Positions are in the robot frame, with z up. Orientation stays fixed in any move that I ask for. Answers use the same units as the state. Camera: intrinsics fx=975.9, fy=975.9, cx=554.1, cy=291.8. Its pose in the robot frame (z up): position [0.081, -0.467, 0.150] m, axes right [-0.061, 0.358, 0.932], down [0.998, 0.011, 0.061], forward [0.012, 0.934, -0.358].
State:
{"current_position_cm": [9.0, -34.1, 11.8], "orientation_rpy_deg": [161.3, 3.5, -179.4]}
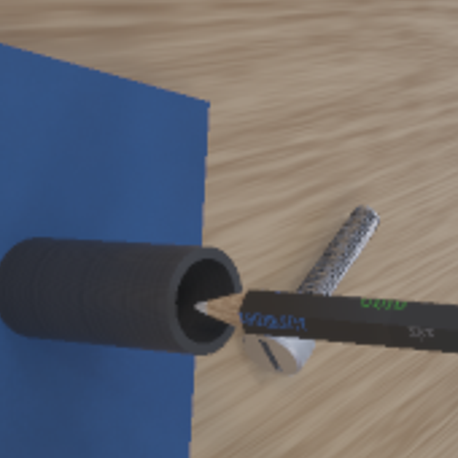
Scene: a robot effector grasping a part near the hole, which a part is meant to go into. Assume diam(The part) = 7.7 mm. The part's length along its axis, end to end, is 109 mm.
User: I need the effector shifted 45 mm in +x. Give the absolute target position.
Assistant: [13.5, -34.1, 11.8]
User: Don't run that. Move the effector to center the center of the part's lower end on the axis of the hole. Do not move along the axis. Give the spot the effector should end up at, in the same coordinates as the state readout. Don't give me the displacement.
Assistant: [8.9, -33.9, 11.8]
